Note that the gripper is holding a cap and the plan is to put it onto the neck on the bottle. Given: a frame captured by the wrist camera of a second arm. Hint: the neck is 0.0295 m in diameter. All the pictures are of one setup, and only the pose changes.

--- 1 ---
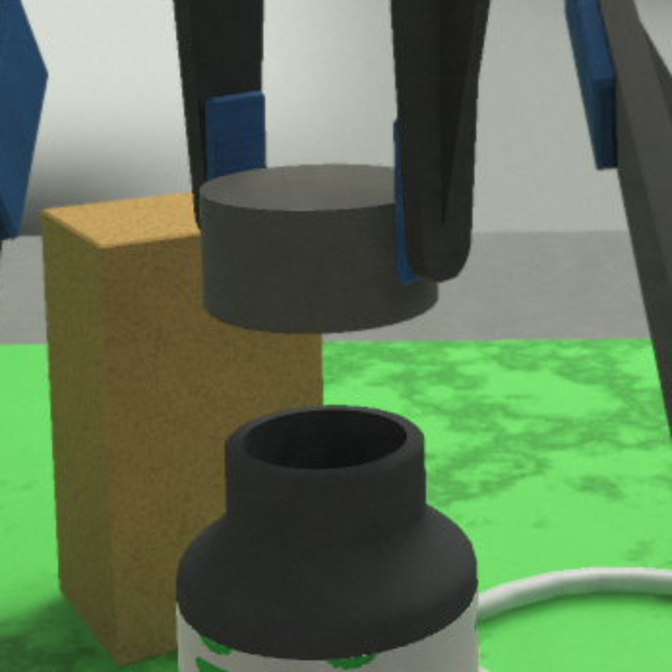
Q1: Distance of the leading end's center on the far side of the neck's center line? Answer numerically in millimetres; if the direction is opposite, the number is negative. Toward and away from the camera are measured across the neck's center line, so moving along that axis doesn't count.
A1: 0
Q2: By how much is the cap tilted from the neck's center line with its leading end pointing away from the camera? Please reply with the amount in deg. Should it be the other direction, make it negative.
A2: 0
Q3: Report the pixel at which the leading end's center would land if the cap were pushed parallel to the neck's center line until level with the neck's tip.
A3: [325, 437]

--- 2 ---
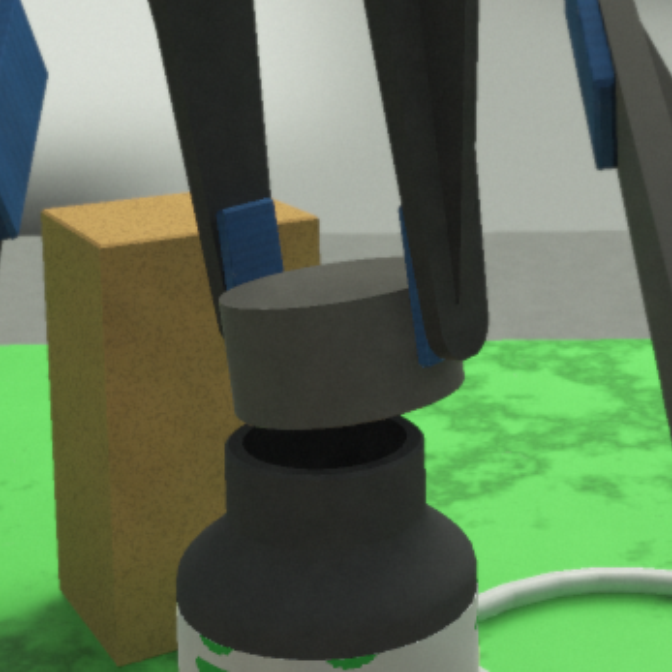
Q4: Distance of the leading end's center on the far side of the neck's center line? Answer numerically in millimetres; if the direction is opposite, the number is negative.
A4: 1
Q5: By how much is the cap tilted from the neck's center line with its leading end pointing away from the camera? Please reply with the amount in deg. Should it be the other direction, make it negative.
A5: -5
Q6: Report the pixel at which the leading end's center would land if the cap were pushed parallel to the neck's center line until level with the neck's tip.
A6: [351, 434]

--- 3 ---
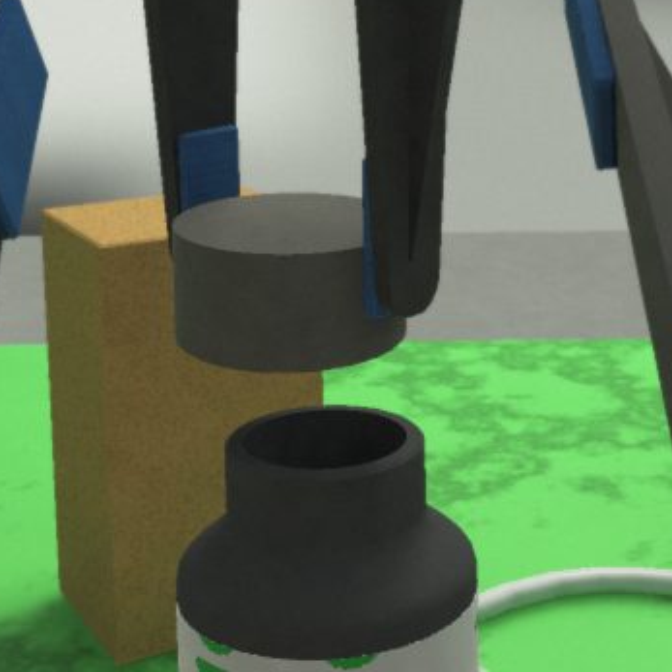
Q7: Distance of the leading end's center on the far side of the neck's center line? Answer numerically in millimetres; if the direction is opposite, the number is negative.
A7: 4
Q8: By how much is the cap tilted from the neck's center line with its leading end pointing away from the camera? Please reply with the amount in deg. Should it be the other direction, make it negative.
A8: 3
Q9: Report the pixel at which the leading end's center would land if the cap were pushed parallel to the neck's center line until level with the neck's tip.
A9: [294, 429]

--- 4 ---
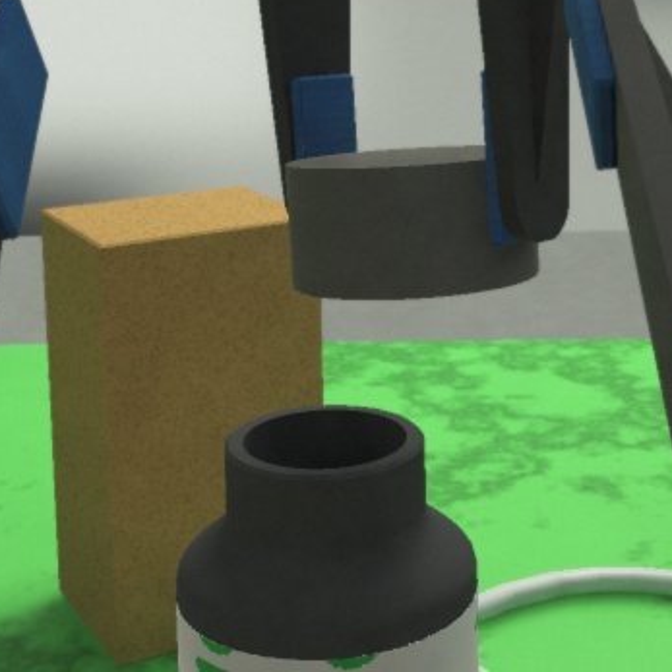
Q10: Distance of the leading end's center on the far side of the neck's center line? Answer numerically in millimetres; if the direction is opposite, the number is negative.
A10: -11
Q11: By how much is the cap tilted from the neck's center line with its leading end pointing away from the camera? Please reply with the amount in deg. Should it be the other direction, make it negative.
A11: -6
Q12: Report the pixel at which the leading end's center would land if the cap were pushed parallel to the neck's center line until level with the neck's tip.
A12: [419, 462]

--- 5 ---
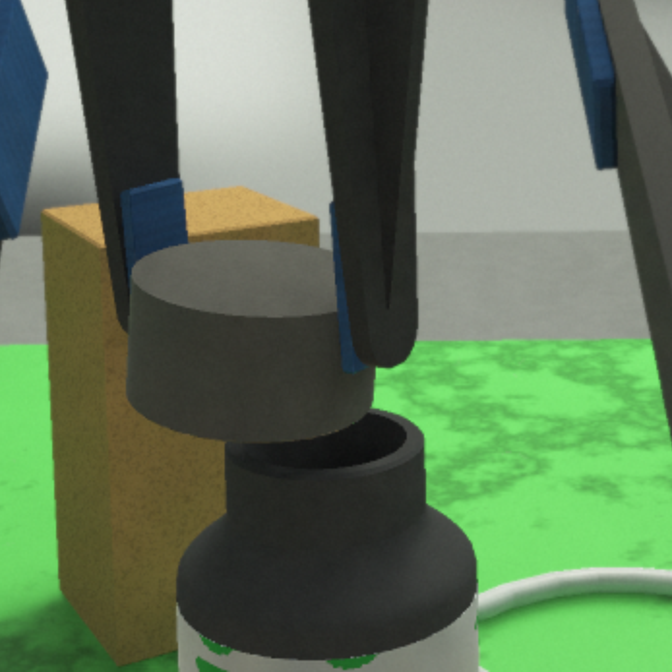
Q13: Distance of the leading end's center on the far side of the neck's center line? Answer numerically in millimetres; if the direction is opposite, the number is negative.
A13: -10
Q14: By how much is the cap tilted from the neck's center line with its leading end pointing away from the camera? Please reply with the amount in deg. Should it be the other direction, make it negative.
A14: 3
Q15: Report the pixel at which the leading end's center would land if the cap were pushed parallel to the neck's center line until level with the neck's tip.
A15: [253, 468]

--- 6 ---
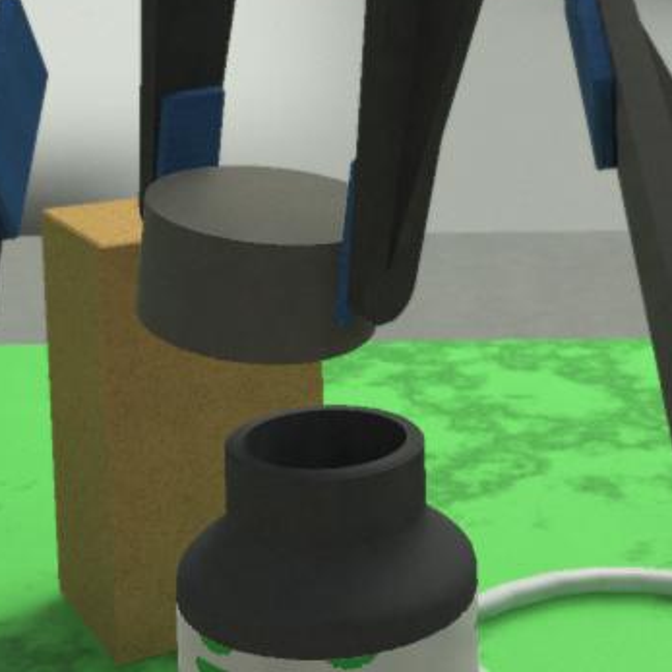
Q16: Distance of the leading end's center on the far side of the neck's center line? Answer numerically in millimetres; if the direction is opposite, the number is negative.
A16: -3
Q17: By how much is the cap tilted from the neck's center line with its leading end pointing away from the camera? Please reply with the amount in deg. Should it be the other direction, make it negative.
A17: 7
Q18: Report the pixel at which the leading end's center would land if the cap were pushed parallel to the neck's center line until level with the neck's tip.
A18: [261, 448]

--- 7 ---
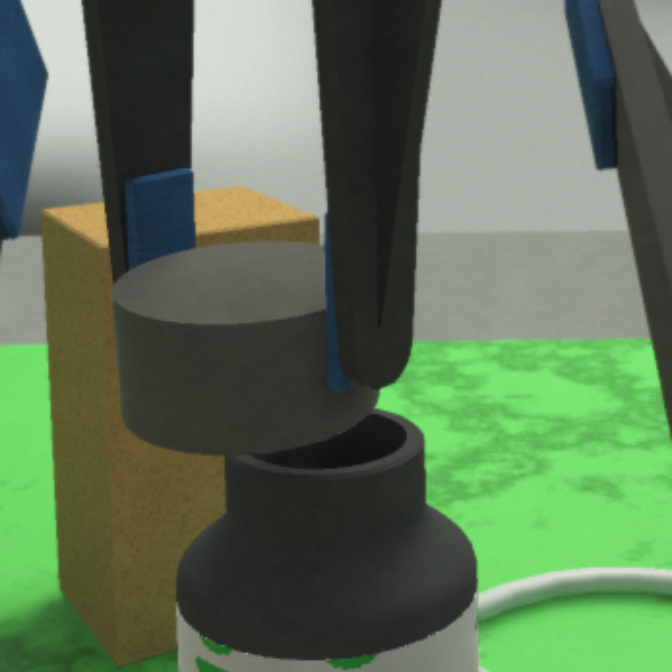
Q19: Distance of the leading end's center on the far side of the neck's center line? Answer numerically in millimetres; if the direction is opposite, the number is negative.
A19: -18
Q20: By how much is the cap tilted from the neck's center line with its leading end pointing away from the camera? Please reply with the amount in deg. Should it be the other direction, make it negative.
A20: 3
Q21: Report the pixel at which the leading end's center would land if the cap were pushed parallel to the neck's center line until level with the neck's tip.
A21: [254, 491]

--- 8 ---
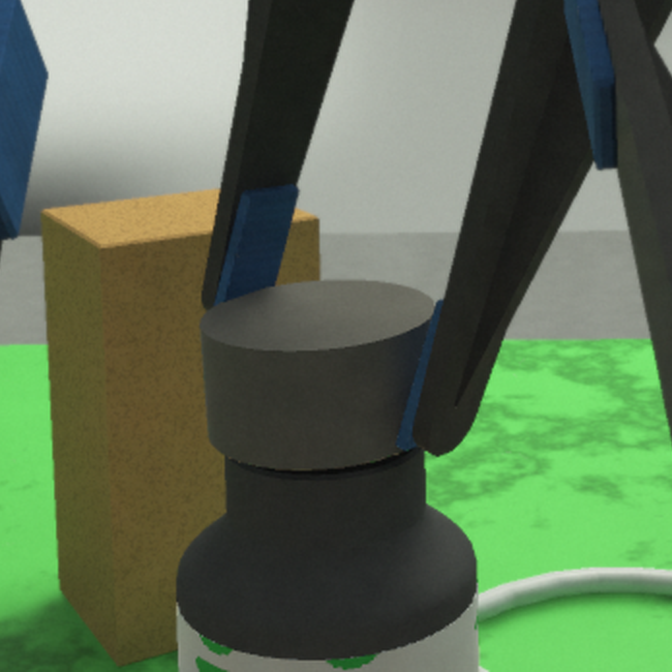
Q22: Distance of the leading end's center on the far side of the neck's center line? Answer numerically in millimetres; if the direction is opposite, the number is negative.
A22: 0
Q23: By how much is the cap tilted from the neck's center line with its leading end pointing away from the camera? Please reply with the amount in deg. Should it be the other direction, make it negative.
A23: 1
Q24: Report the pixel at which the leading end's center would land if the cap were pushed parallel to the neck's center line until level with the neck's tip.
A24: [325, 437]
